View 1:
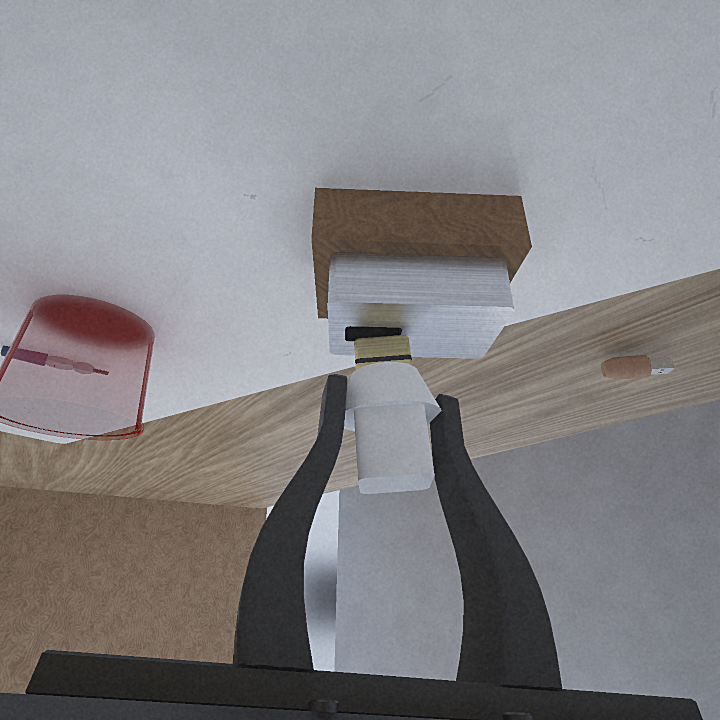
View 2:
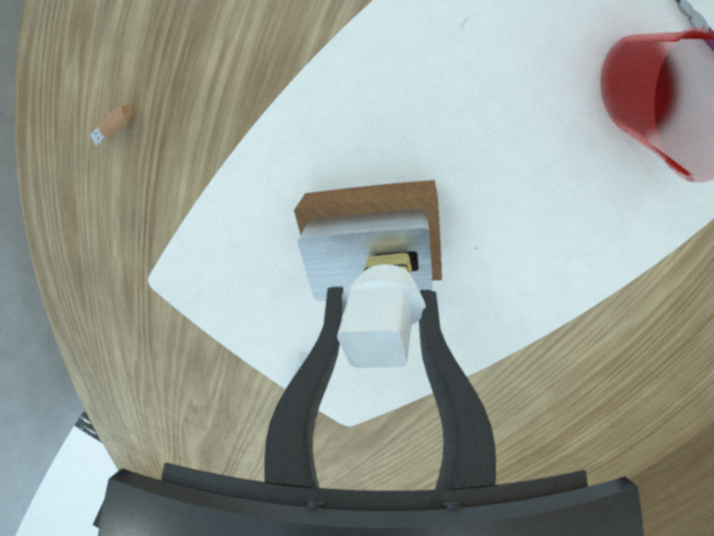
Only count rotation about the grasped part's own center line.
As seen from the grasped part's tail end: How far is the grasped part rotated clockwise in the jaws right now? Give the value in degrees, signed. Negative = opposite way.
-16

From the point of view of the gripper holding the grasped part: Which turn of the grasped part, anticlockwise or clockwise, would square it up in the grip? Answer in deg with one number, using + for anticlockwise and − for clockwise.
-16

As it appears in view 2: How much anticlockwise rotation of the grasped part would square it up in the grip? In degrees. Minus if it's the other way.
-16

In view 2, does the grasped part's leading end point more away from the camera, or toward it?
Away
